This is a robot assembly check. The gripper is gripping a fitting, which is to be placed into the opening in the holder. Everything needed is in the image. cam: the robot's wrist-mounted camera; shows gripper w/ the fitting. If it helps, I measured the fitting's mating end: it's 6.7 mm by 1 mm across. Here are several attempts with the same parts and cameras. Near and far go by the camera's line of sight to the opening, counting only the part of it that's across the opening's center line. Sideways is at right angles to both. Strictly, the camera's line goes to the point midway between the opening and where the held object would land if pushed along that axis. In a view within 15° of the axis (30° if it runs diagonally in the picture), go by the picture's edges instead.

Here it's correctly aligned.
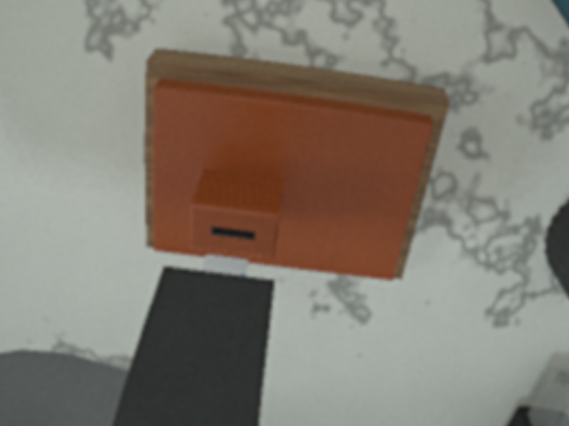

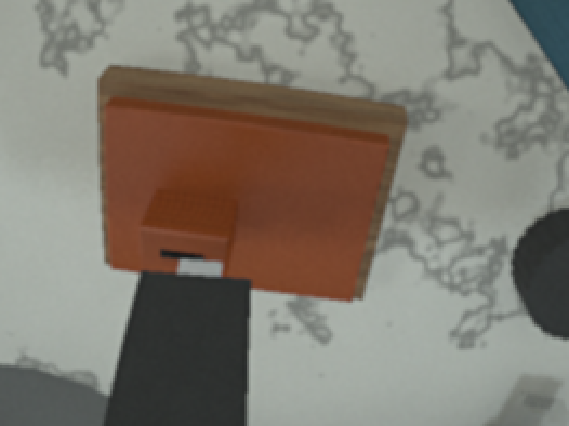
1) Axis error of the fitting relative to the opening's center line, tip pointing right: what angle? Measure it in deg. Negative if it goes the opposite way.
-4.1
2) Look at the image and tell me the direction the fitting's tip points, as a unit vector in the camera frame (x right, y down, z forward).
[-0.14, -0.57, 0.81]

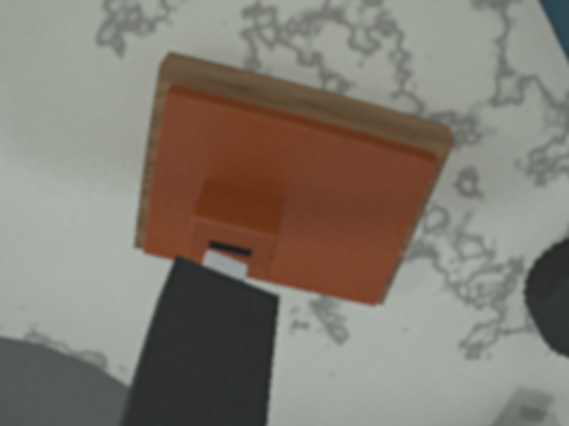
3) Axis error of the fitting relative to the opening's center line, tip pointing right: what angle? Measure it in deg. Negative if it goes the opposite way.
0.0
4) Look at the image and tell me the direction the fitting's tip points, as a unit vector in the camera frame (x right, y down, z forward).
[-0.05, -0.59, 0.80]

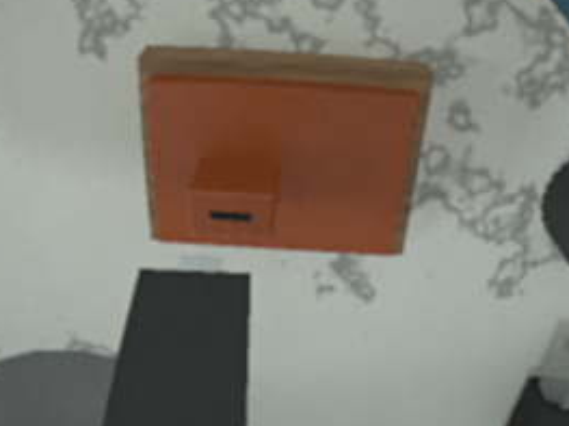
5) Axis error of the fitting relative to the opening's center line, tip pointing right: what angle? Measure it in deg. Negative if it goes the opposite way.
-3.7
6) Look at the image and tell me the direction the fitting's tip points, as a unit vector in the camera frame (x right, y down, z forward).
[-0.13, -0.60, 0.79]

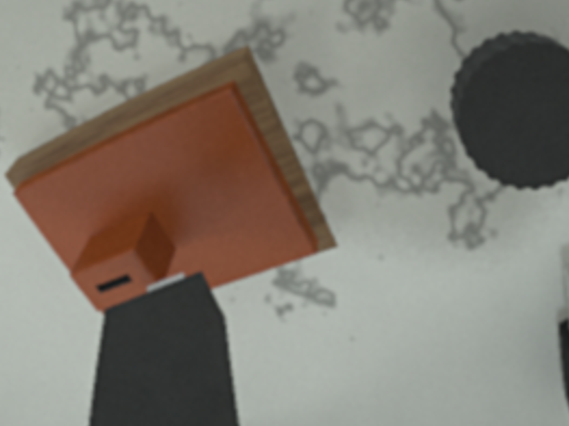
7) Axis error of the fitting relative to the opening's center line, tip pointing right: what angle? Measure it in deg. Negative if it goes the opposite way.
-8.3
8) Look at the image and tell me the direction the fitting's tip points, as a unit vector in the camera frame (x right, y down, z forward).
[-0.27, -0.48, 0.83]

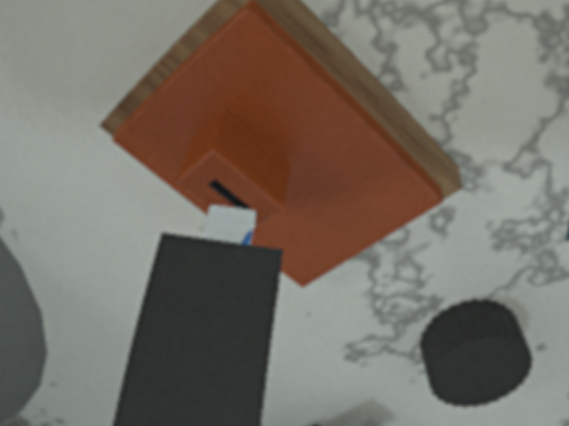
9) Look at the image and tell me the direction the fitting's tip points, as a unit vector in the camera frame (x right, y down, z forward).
[0.03, -0.80, 0.60]

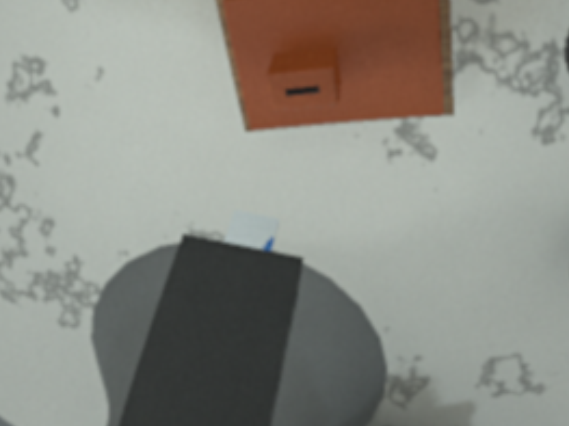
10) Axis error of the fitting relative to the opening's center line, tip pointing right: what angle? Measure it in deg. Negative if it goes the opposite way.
2.6
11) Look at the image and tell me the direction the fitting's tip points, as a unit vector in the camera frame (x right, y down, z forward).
[0.10, -0.78, 0.62]

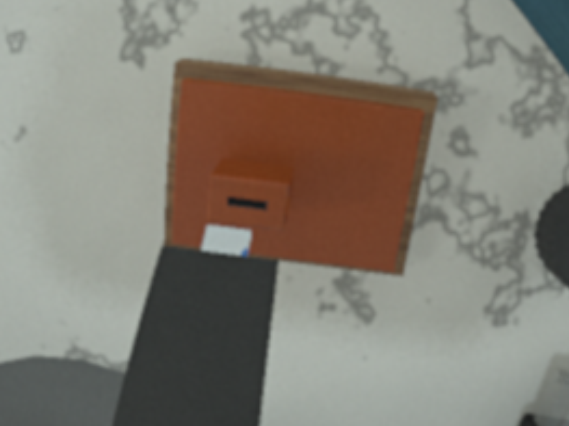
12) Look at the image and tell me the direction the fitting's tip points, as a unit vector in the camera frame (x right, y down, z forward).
[-0.01, -0.72, 0.69]
